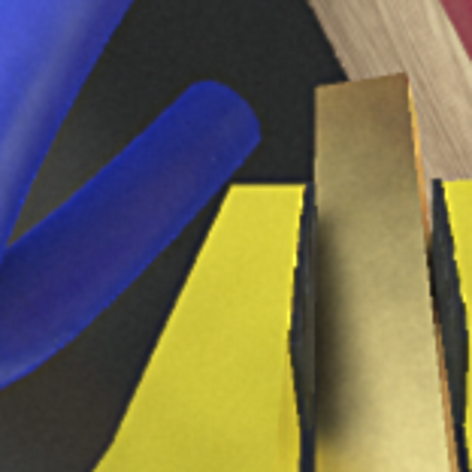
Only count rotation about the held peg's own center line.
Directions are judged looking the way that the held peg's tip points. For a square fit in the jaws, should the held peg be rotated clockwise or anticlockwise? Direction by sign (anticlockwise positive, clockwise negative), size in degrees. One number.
-10.6
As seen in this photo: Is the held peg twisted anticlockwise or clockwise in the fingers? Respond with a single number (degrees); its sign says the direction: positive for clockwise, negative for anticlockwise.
-10.6
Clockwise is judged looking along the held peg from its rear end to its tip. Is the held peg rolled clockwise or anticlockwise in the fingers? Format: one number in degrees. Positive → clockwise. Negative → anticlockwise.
-10.6
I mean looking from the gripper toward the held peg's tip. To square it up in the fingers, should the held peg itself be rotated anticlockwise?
No
